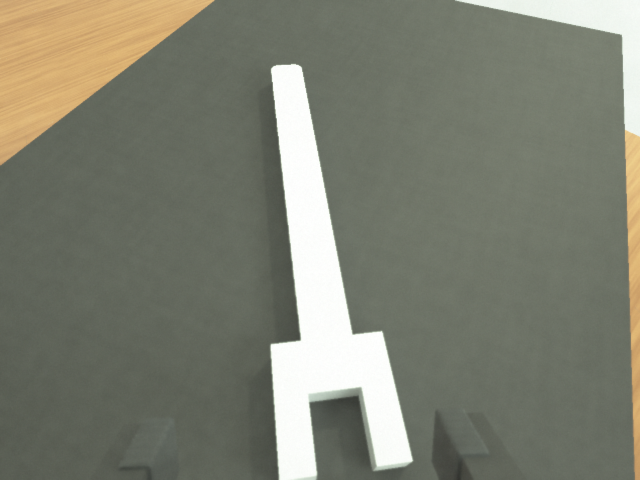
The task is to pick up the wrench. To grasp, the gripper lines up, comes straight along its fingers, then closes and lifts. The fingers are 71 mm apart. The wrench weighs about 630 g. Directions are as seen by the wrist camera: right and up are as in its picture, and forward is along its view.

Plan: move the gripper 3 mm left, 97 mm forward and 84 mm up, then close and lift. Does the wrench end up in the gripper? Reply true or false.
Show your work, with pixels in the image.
Open fingertips: [238, 185] and [375, 183]
Their height above the table: 23 mm
Way in: clear.
Between the pads: nothing. They close 6 mm to the side of it.
Answer: false

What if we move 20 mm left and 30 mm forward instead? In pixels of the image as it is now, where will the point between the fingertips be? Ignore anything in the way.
[254, 397]

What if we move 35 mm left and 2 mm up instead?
[179, 432]
